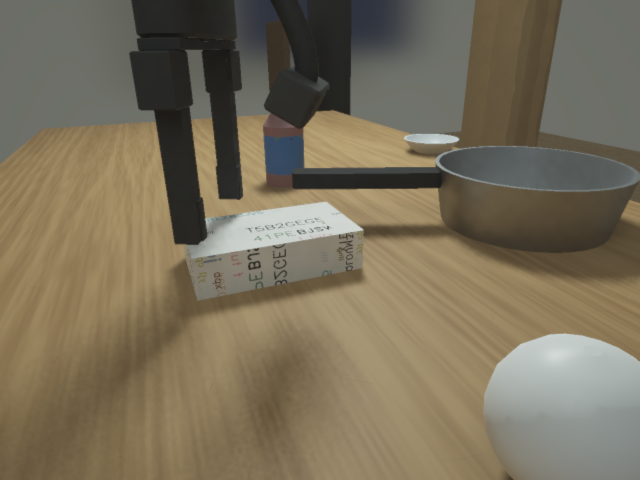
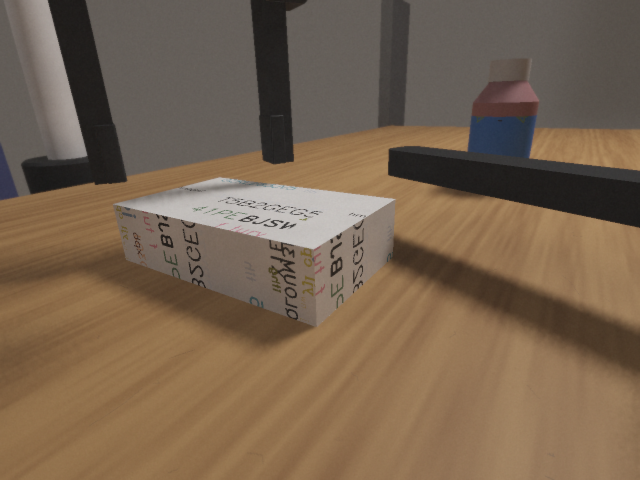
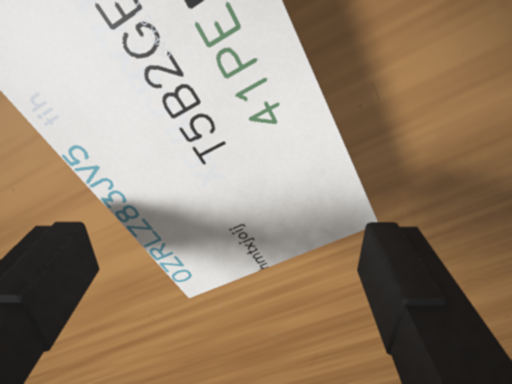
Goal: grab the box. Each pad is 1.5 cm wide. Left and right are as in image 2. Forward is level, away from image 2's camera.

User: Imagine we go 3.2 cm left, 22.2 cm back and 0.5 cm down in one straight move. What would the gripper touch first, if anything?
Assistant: The ball
